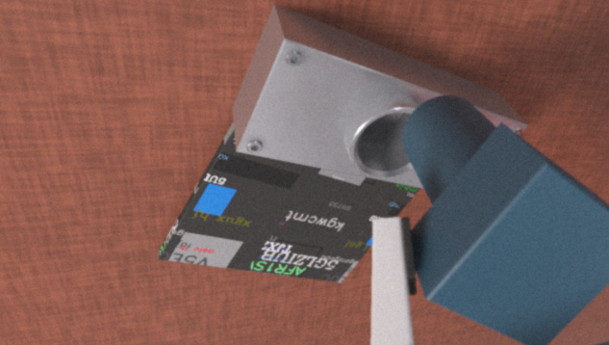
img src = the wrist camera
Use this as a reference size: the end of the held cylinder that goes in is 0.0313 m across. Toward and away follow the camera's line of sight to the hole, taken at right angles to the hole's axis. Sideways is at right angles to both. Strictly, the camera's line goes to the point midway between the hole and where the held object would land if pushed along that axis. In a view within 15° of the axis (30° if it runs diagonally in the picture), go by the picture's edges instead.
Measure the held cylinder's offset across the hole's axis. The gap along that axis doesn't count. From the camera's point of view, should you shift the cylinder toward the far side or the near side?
The far side
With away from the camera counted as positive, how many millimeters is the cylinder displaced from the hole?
-11.9 mm
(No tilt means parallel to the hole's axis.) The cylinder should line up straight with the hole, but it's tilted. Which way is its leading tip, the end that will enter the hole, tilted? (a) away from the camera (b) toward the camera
a
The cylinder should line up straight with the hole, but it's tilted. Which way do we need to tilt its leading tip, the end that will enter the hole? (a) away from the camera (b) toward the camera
b
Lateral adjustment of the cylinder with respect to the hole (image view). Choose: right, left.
Left
